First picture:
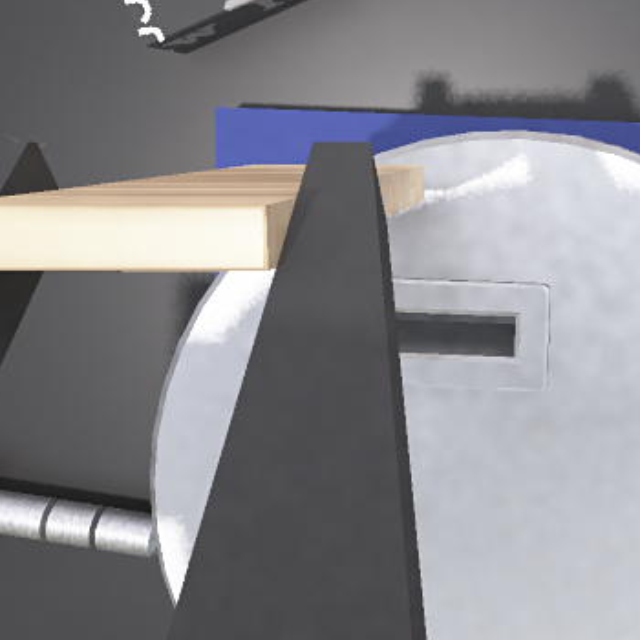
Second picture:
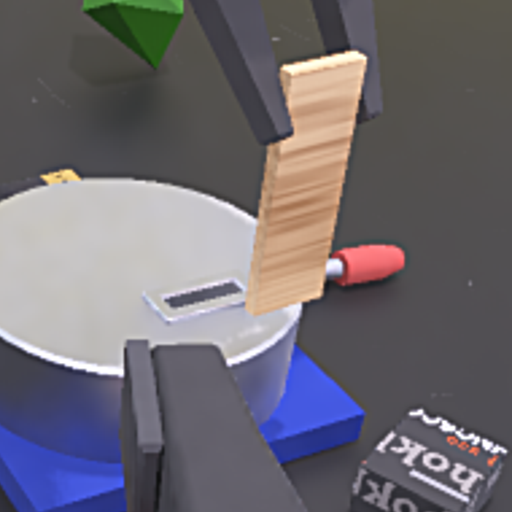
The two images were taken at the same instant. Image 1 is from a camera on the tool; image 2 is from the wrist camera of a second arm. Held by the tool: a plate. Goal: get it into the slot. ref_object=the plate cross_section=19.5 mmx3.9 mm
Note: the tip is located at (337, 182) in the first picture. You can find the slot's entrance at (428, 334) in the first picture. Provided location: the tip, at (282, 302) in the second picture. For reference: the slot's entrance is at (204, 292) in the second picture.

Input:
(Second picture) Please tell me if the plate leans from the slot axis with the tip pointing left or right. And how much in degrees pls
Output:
Right, 1°
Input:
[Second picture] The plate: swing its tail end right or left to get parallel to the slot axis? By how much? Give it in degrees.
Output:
Right, 1°
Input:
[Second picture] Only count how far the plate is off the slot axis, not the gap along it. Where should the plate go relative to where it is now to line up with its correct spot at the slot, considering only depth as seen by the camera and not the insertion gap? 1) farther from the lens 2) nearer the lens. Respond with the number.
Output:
1
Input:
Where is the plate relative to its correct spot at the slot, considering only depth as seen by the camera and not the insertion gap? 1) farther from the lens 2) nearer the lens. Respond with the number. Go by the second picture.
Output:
2
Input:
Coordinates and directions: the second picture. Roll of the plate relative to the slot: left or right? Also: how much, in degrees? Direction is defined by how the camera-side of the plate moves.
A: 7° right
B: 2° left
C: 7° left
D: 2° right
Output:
D
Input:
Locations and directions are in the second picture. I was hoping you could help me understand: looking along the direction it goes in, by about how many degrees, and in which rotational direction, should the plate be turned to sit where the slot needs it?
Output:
2° clockwise
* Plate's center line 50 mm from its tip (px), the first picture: (172, 221)
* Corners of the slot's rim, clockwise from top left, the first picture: (343, 310), (515, 317), (514, 358), (343, 351)
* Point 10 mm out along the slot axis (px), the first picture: (414, 350)
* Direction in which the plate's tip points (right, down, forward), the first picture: [0.01, -0.10, 0.99]
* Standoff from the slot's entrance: 6.3 mm
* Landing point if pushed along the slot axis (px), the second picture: (278, 324)
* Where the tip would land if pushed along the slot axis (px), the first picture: (350, 180)
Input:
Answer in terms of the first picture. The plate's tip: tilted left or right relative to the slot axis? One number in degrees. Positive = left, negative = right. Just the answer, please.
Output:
1
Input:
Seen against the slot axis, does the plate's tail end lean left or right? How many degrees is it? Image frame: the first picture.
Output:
Right, 1°
